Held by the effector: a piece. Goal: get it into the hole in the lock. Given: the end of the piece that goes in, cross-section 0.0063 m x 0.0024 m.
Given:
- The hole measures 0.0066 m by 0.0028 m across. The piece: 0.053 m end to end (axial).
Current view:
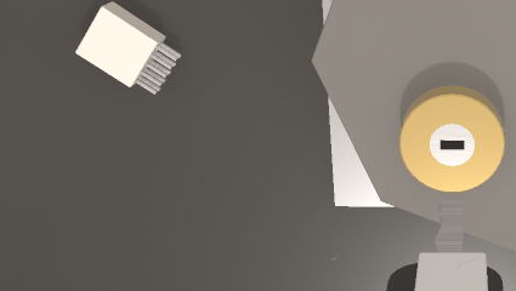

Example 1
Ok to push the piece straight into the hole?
Yes. It's lined up and straight, so guide it straight in.

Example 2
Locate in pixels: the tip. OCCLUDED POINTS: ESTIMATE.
[449, 200]

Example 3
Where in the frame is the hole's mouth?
[452, 145]

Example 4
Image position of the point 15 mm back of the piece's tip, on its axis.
[448, 230]

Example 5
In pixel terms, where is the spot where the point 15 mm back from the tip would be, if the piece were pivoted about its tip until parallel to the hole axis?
[447, 230]

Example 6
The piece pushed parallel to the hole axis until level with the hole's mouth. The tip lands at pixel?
[452, 144]

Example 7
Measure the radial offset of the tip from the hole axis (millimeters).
0
